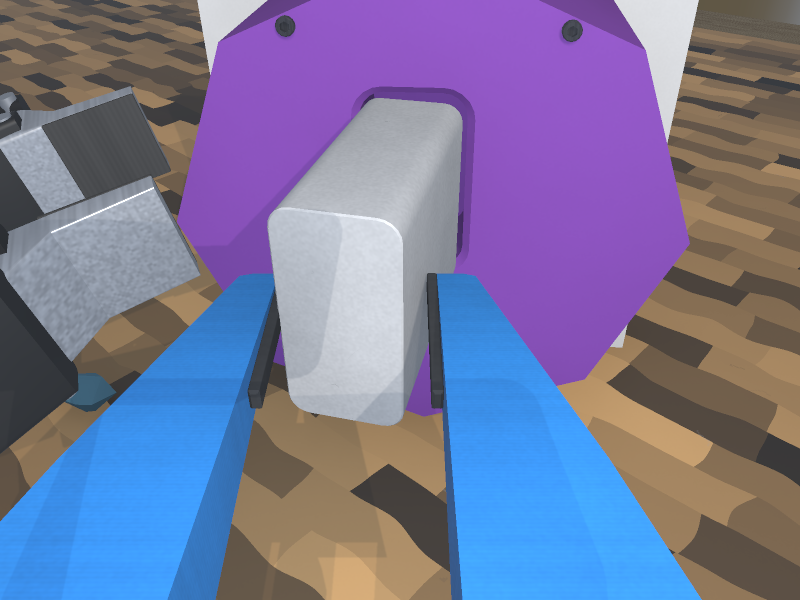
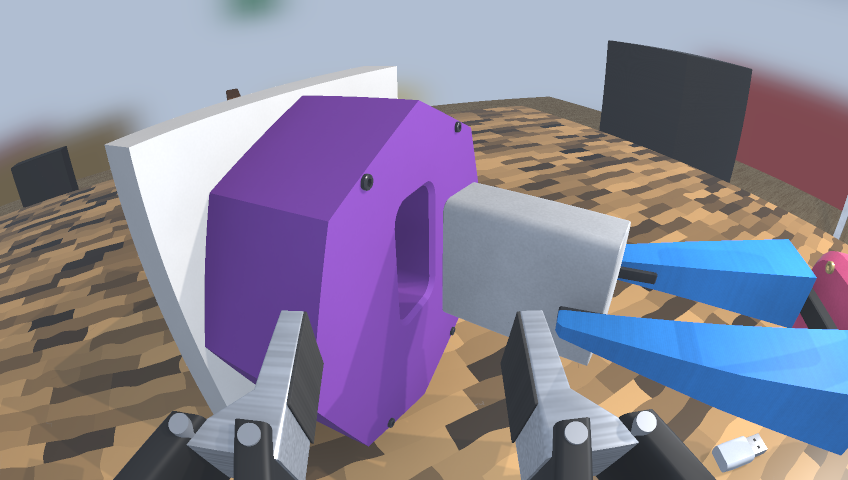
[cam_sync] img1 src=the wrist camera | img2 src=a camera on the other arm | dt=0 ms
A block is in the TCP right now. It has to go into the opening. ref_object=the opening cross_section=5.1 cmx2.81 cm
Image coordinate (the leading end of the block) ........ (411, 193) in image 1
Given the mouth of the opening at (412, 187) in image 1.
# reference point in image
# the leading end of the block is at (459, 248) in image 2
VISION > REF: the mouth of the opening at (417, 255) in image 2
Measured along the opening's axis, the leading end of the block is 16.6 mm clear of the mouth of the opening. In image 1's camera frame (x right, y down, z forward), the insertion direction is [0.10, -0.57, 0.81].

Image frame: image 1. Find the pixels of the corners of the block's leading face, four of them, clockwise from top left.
(362, 95), (463, 104), (455, 278), (368, 266)
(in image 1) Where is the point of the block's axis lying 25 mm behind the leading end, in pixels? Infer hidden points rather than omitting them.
(384, 242)
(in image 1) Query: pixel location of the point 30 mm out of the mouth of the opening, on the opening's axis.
(401, 243)
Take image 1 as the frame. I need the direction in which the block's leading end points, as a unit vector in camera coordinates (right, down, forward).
[0.24, -0.55, 0.80]
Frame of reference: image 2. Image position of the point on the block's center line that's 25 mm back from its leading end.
(522, 268)
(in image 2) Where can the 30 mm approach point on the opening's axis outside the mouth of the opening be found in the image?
(492, 274)
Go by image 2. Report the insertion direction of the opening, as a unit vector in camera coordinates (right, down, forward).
[-0.90, -0.21, 0.39]
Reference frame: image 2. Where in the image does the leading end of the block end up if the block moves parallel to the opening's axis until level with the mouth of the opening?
(418, 239)
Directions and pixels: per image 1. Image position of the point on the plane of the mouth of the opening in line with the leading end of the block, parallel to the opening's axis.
(417, 164)
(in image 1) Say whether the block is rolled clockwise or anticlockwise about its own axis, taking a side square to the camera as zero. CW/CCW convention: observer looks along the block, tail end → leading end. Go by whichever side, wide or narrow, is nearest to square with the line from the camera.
Anticlockwise
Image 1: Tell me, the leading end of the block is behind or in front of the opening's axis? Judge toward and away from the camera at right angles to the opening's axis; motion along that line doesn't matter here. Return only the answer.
In front
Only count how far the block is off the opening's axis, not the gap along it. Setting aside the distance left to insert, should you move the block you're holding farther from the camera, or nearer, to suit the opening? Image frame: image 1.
Farther
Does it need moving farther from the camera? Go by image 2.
Yes.
